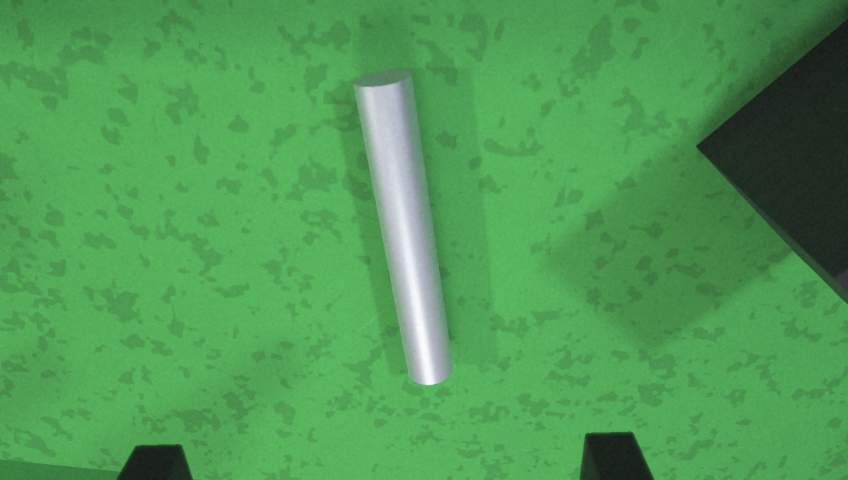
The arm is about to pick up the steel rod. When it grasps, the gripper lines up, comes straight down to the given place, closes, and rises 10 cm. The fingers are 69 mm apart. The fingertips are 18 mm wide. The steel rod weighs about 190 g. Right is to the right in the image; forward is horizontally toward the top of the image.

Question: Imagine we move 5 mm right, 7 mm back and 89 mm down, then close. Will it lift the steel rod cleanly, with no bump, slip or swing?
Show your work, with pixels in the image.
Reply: Open fingertips: (307, 255) and (531, 248)
Their height above the table: 22 mm
Way in: clear.
Between the pads: nothing. They close 5 mm short of it.
Answer: No.
